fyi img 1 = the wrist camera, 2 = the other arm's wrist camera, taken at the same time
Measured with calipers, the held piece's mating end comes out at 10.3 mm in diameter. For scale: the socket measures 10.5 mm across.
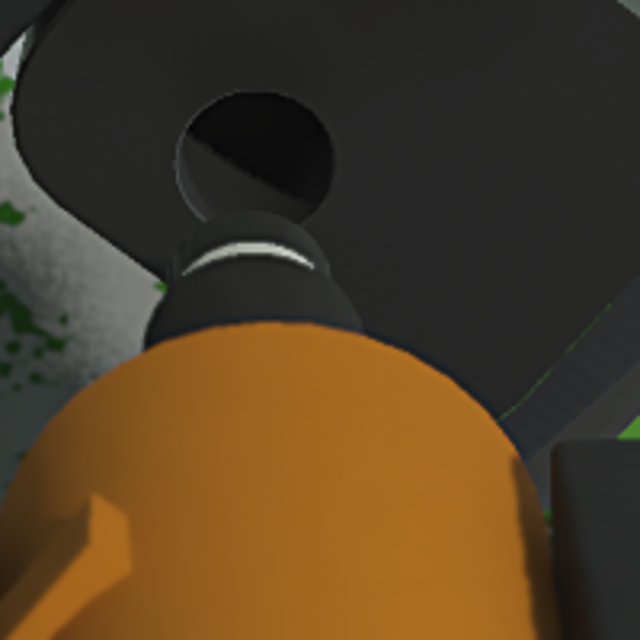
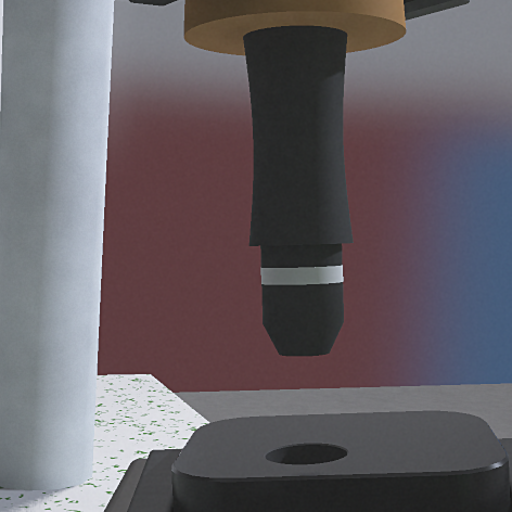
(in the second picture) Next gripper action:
Shift the held piece 0.0014 m to the far side. Then push it straight in.
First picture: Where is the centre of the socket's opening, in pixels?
(255, 165)
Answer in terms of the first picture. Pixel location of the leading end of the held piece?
(247, 263)
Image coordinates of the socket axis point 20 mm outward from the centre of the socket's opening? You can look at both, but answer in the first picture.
(257, 290)
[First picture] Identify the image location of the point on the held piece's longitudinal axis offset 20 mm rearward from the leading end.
(257, 404)
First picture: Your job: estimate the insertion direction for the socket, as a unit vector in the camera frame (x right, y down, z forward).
[0.03, -0.27, 0.96]
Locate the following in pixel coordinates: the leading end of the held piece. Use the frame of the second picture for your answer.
(304, 353)
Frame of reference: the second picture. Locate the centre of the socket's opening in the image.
(306, 453)
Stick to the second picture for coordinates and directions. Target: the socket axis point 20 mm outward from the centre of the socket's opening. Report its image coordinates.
(299, 297)
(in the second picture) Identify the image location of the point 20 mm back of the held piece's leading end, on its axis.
(299, 194)
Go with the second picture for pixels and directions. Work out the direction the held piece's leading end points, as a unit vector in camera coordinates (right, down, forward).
[0.03, 1.00, 0.00]
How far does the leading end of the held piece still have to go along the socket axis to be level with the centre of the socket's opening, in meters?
0.0131 m
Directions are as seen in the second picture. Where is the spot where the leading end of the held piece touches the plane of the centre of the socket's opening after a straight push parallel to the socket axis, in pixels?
(308, 456)
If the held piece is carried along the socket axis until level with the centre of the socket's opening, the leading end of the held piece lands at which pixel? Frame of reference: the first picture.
(246, 183)
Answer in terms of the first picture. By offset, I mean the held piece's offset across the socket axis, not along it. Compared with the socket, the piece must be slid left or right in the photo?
Right
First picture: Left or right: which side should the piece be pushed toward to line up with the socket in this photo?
right
